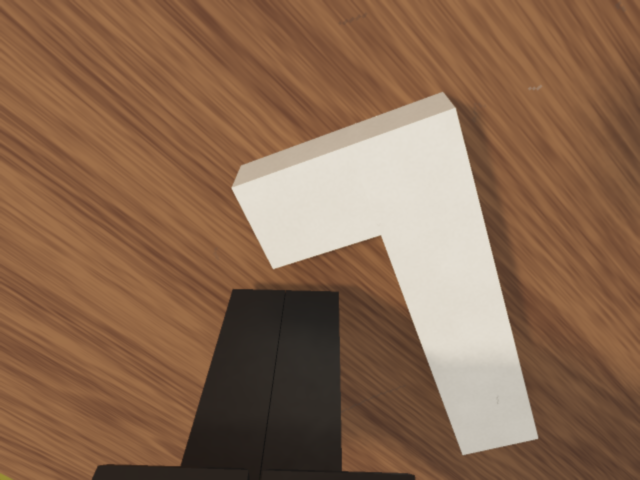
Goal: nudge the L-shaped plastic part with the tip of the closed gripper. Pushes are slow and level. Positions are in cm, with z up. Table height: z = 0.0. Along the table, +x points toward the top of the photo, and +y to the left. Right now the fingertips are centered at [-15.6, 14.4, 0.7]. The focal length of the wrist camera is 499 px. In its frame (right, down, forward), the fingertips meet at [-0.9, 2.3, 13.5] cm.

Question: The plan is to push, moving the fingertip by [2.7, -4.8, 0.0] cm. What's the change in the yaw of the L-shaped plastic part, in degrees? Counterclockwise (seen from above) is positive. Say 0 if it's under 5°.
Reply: -22
